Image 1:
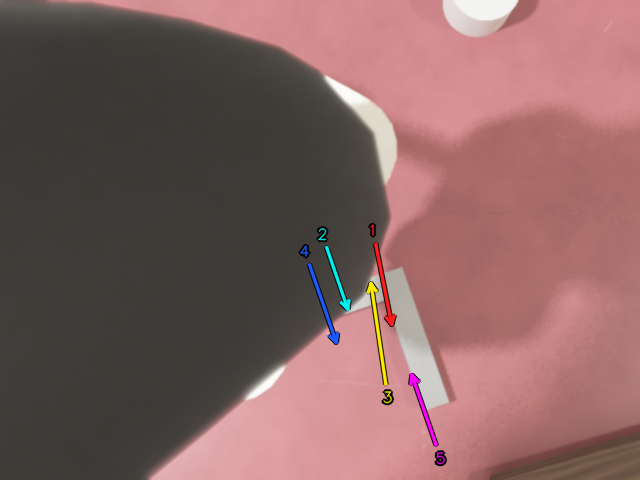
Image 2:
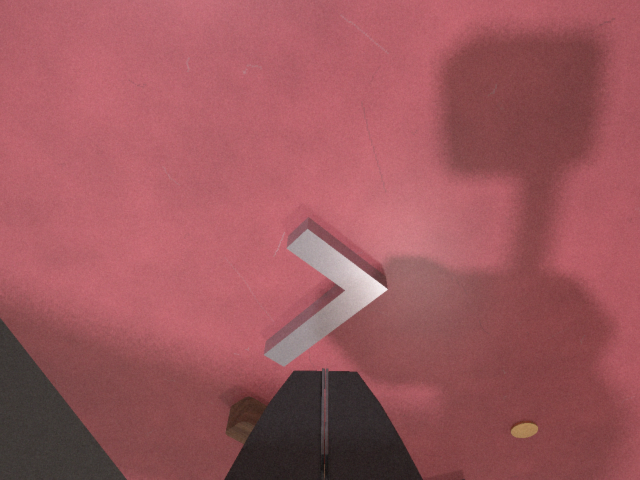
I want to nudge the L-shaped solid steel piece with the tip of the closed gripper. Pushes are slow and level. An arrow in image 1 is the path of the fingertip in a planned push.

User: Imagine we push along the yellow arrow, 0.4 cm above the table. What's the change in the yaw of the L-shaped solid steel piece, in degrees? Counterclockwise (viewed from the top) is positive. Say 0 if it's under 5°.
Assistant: -11
